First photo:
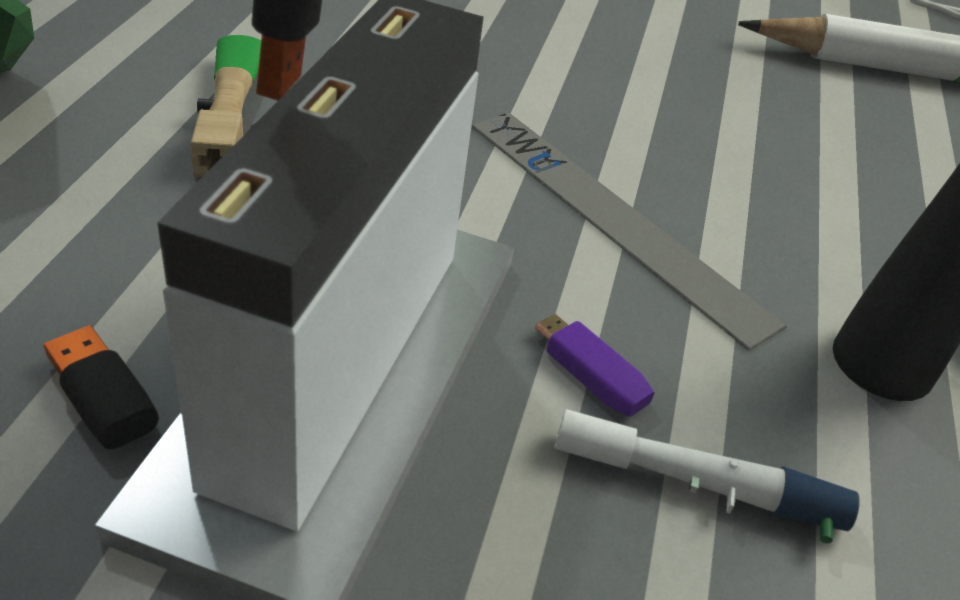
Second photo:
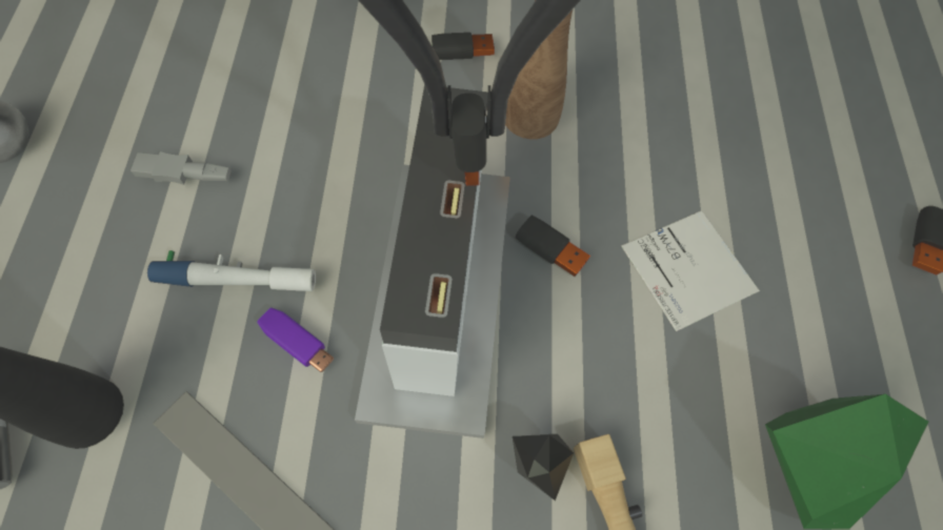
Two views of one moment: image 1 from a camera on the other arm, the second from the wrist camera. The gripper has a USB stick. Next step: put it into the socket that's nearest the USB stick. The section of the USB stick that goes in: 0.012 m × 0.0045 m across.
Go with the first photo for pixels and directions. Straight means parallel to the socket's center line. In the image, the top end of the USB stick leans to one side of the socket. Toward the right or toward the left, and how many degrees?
Toward the right, 7°
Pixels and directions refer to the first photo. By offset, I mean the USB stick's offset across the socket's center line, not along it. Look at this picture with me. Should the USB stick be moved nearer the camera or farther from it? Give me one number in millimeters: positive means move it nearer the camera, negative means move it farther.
-5.5 mm
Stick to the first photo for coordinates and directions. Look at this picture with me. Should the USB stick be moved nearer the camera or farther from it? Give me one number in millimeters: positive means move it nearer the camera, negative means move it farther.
-5.5 mm
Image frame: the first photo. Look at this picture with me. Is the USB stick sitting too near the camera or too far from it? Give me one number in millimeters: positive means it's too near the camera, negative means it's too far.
+5.5 mm
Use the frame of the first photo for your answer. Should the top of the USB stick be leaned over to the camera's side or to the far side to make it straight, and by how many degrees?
To the camera's side, 5 degrees.
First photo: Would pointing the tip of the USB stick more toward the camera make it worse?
Yes
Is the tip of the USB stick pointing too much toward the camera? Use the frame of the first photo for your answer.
Yes
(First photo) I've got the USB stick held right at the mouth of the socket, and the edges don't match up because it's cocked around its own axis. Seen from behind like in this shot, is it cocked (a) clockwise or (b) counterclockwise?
b
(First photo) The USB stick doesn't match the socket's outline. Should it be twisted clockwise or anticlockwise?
clockwise
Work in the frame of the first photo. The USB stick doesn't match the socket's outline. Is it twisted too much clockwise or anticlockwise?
anticlockwise
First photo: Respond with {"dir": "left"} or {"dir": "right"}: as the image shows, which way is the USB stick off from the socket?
{"dir": "left"}
